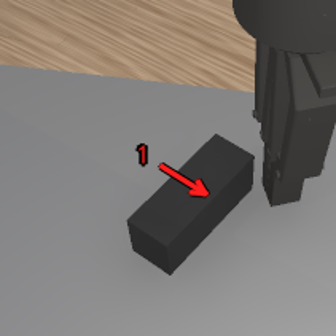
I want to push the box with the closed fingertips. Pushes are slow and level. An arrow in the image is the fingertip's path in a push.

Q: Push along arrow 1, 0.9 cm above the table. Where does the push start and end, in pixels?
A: From (161, 166) to (205, 193)

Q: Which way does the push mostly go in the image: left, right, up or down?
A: right

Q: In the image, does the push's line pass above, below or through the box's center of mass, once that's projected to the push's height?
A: Above it

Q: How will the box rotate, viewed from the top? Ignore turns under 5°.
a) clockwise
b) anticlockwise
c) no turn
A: a
